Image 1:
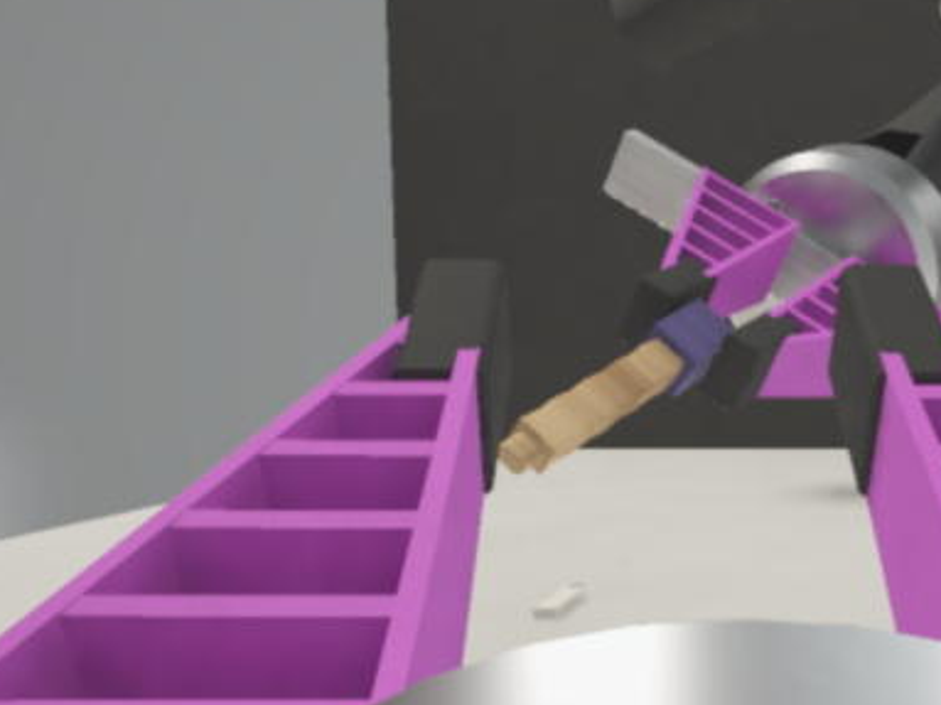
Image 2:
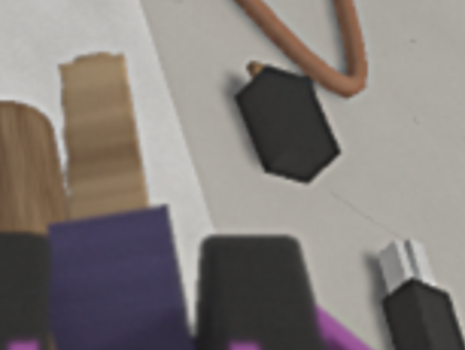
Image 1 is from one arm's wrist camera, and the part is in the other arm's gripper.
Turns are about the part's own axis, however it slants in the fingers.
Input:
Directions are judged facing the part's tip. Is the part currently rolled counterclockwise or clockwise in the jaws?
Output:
Clockwise

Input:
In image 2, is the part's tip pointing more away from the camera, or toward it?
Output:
Away

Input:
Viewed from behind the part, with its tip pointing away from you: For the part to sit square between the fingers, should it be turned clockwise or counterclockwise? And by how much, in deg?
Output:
11° clockwise

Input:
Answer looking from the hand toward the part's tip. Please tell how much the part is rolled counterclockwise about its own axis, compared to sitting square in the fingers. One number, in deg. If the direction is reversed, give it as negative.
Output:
11

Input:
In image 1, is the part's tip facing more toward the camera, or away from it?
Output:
Toward
